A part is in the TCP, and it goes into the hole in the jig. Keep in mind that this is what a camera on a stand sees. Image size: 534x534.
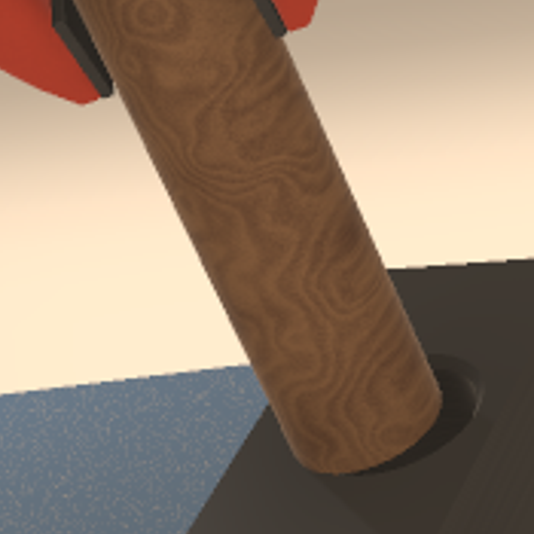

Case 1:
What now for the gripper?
Shift the part 6 mm right and 1 mm closer to the camera. Then guide it straight in.
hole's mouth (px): x=394, y=413
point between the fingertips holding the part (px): x=191, y=39
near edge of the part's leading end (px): x=385, y=461
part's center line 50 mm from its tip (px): x=269, y=211
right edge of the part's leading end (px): x=438, y=387
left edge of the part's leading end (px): x=294, y=454
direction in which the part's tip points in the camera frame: [0.38, 0.81, 0.44]
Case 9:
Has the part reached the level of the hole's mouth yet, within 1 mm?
yes
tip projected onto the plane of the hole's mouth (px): x=367, y=421
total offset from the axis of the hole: 6 mm
